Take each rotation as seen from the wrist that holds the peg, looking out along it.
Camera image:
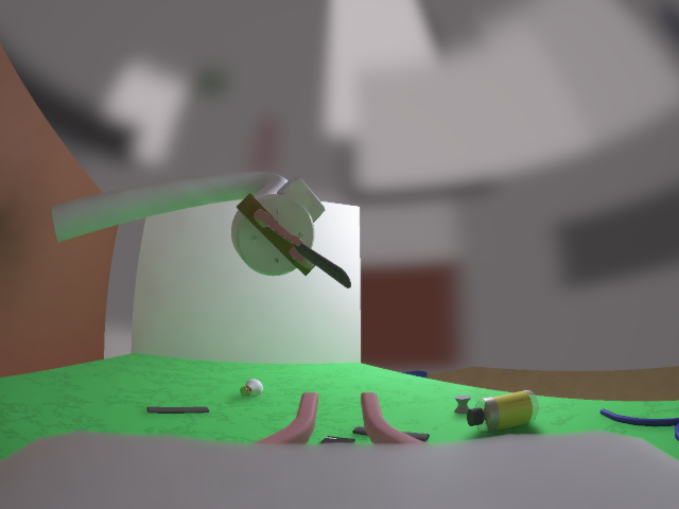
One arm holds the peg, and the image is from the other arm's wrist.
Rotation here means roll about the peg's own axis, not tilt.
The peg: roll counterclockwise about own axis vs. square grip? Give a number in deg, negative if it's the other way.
7
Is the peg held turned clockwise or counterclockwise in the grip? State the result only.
counterclockwise
